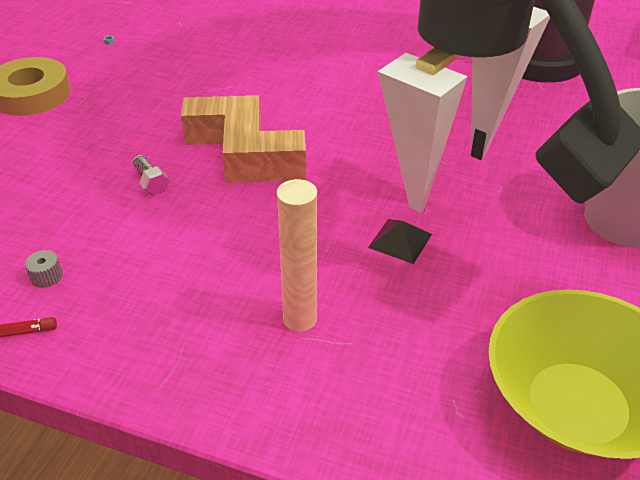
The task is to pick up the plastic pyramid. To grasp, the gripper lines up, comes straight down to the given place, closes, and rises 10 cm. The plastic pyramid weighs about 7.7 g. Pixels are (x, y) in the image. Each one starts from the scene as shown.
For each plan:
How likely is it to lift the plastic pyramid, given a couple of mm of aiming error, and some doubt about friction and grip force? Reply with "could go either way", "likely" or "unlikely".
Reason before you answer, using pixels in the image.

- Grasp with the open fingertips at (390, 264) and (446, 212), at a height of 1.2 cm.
Way in: clear.
Between the pads: nothing. They close 0.3 cm short of it.
Answer: unlikely

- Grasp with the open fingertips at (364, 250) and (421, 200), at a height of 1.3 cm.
Way in: clear.
The fingers overlap it by 0.5 cm from their tips.
They meet a corner or a slope.
That's too steep for friction to hold.
Answer: unlikely
